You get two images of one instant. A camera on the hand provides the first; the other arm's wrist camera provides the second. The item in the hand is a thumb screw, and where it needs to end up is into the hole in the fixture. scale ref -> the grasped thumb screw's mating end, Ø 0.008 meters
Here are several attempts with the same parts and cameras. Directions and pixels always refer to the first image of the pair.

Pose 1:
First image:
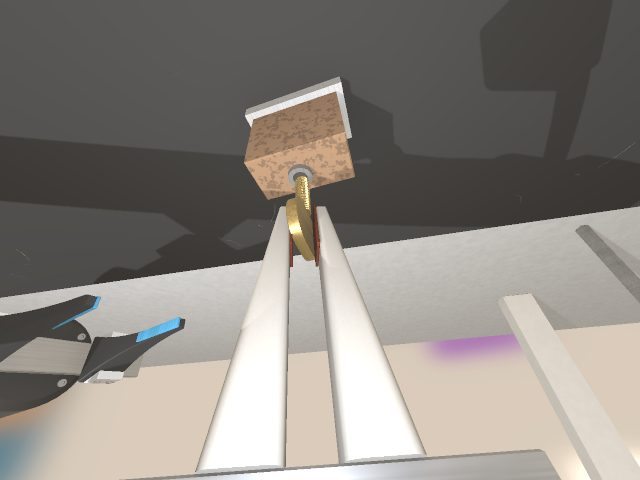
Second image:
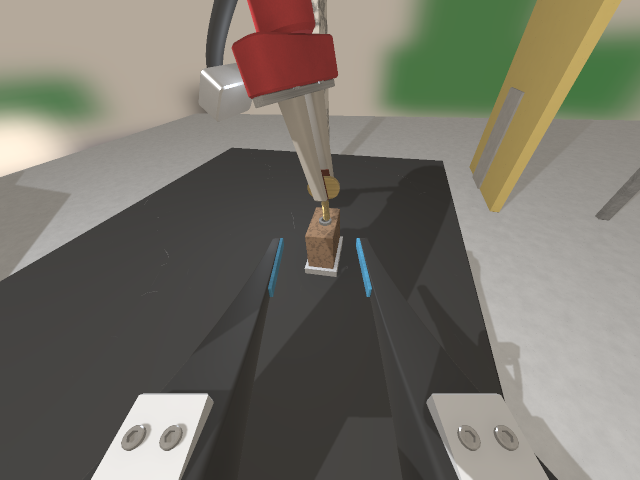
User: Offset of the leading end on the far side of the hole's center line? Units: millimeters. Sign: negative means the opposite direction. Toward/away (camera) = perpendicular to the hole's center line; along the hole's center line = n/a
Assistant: 1.5

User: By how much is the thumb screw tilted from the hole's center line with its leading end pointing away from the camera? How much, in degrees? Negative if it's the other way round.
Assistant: 3.8

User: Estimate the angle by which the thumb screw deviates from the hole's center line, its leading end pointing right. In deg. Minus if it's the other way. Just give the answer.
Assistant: -0.2

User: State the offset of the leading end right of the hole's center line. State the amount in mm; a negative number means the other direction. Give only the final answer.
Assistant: 1.1
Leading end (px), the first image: [302, 181]
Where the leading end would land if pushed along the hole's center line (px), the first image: [302, 180]

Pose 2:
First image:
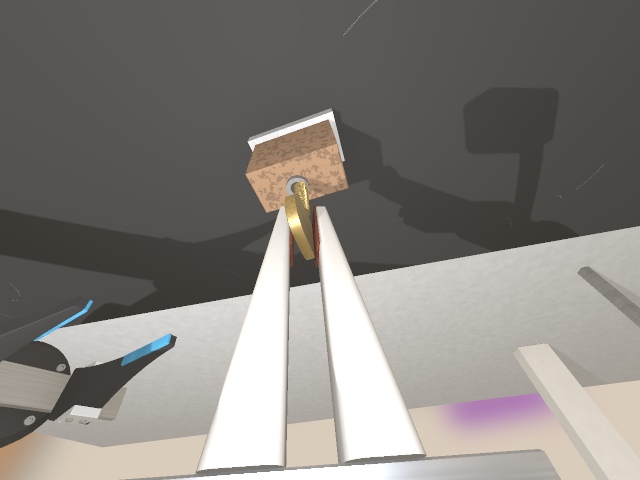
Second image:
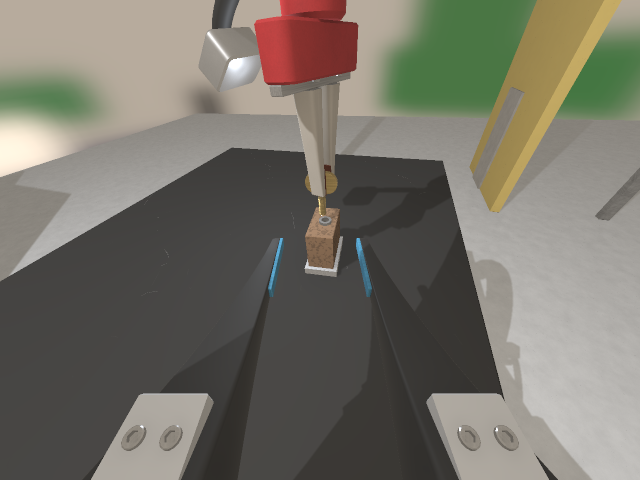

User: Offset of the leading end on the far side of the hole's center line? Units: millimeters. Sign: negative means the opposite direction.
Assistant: -3.8

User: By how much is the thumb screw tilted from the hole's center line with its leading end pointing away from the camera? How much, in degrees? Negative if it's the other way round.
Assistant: 0.2

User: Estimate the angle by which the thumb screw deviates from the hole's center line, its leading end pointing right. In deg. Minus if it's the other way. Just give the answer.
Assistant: -0.1

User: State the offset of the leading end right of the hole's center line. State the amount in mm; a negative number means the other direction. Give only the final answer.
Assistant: 2.0
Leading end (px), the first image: [300, 187]
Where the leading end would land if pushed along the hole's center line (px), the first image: [300, 182]
